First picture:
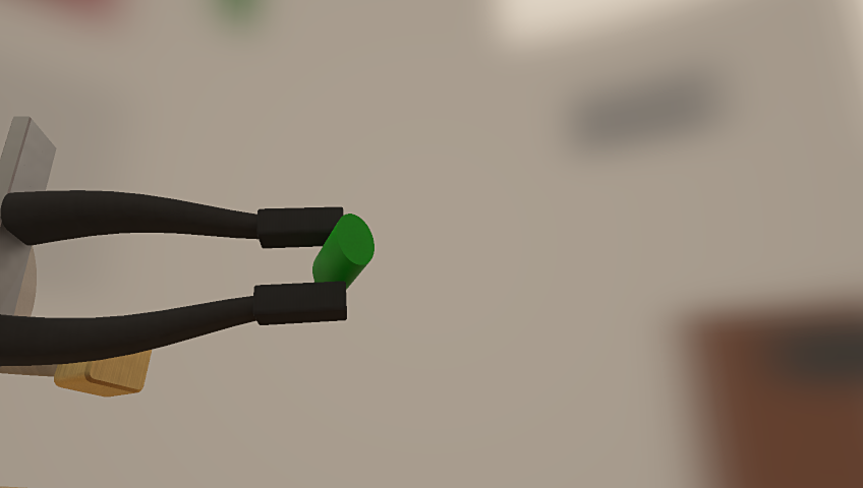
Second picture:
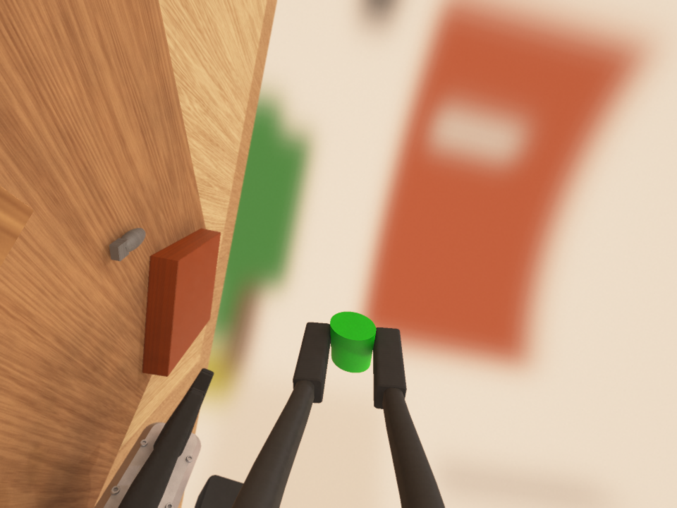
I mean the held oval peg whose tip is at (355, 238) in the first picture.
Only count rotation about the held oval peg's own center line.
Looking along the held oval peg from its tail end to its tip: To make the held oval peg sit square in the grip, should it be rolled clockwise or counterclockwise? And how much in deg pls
12° counterclockwise

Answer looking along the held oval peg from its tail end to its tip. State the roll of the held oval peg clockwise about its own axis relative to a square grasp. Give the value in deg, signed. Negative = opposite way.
12
